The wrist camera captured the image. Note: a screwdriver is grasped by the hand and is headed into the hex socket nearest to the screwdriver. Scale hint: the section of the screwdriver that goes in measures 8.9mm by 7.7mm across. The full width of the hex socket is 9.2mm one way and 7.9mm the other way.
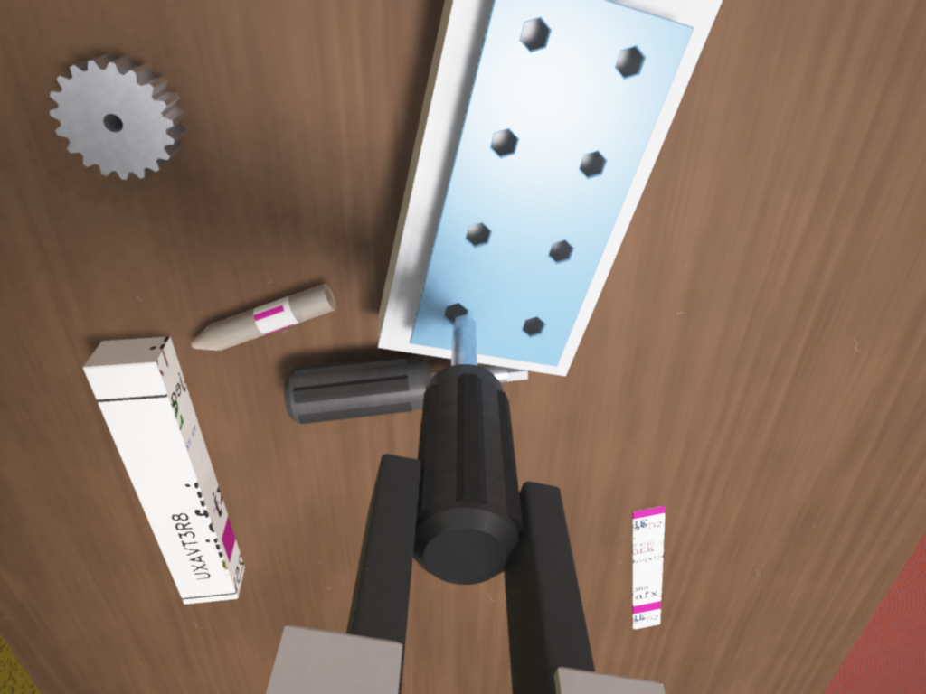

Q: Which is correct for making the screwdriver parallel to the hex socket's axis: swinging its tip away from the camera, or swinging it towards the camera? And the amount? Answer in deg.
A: towards, 3°
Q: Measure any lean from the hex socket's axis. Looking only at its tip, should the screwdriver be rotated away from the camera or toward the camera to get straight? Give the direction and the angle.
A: Toward the camera, 3°
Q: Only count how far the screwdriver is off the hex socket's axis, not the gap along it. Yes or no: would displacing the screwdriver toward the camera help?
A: Yes
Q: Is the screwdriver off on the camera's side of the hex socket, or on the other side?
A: the other side
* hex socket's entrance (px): (455, 314)
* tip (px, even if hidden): (464, 323)
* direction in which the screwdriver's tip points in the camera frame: [0.00, -0.51, 0.86]
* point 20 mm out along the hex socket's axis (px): (461, 342)
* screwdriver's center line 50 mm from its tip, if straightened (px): (483, 406)
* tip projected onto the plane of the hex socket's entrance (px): (463, 318)
